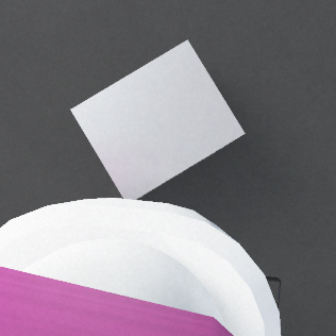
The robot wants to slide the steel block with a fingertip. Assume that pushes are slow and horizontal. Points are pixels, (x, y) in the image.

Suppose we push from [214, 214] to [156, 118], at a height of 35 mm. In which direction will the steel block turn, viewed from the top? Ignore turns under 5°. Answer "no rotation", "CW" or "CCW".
no rotation
